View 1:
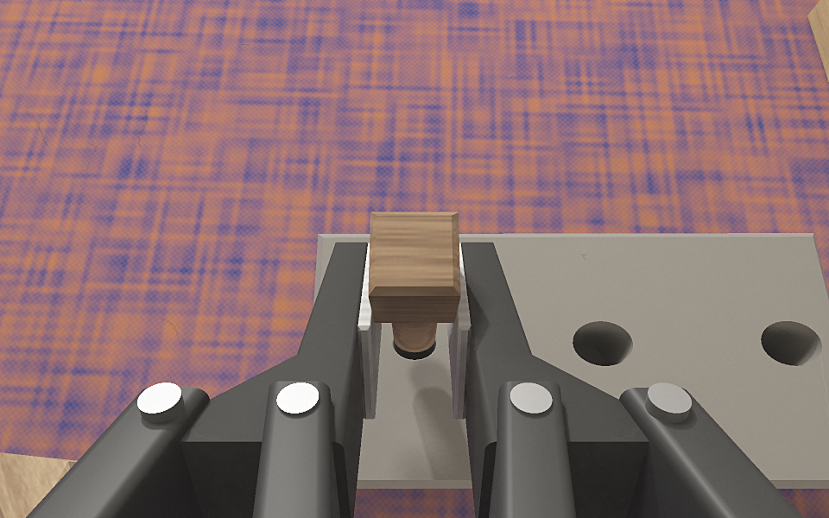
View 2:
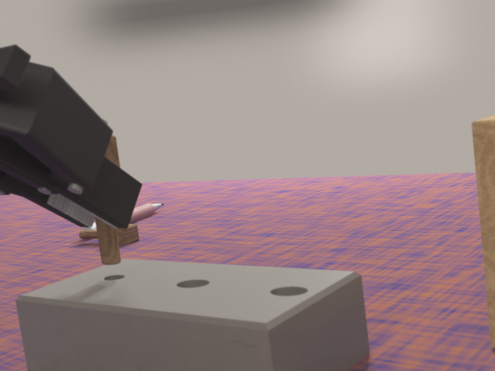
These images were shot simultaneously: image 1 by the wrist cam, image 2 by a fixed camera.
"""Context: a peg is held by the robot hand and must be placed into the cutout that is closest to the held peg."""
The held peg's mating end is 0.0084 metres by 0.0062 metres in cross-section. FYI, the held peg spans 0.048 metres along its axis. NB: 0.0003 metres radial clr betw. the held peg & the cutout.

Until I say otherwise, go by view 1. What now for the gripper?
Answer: It's lined up and straight, so push it straight in.
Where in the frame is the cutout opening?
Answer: [414, 343]
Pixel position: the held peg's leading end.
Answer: [414, 337]
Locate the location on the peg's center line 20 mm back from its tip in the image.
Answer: [414, 310]
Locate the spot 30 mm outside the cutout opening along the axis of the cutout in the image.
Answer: [413, 302]
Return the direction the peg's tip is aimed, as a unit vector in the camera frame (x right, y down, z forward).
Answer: [0.00, 0.36, 0.93]
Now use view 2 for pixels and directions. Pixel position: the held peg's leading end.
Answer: [111, 263]
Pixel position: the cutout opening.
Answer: [114, 277]
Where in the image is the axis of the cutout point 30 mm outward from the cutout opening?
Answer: [102, 199]
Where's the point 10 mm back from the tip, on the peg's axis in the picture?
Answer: [107, 237]
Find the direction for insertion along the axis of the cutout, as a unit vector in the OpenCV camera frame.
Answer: [0.13, 0.98, 0.12]
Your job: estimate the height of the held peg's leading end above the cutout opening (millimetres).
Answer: 5.6
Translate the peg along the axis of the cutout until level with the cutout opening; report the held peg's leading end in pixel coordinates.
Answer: [113, 277]
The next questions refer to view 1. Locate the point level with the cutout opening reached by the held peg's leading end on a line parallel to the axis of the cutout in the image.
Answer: [414, 344]
